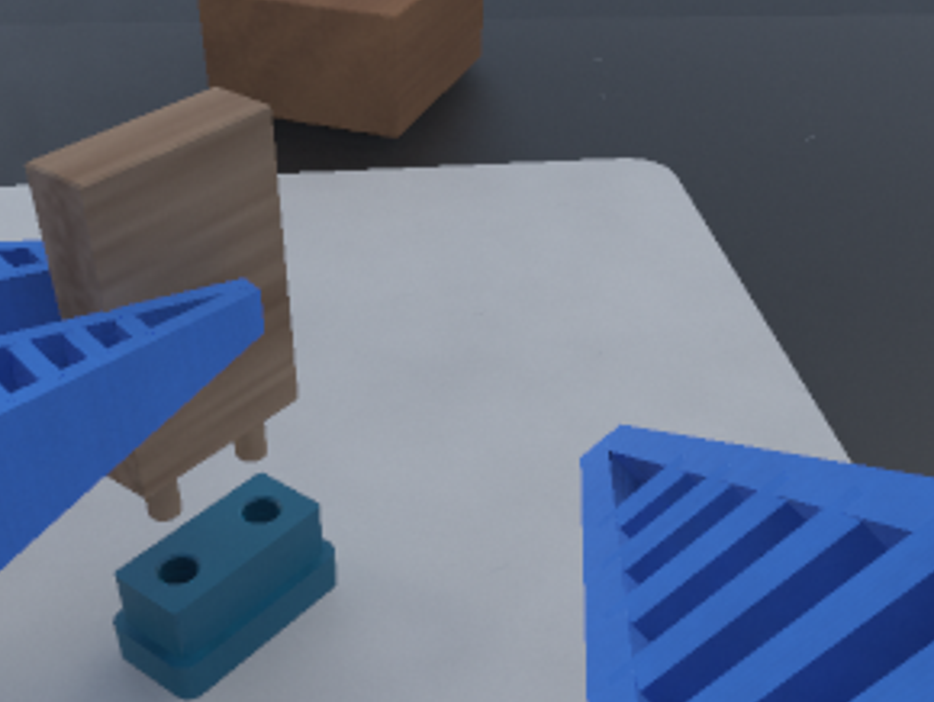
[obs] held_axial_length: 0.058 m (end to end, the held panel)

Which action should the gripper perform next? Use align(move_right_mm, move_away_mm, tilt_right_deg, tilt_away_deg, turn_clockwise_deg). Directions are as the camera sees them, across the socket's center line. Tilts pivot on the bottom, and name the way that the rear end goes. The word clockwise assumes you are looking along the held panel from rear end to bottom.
align(0.2, 0.0, 0, 0, 0)
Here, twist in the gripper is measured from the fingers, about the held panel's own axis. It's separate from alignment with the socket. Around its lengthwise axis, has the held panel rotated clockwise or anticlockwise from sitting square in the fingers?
anticlockwise
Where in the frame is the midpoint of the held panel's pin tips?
(210, 483)
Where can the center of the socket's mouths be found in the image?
(220, 538)
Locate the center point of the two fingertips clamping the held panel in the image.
(219, 280)
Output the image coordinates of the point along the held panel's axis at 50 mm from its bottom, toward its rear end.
(162, 191)
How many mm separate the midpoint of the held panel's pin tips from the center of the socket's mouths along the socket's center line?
11.9 mm
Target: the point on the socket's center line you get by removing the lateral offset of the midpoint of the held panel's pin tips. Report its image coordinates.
(211, 483)
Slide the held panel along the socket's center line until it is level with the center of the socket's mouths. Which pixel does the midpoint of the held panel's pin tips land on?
(219, 538)
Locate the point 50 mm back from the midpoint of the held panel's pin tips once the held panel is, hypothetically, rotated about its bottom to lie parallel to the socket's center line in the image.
(163, 191)
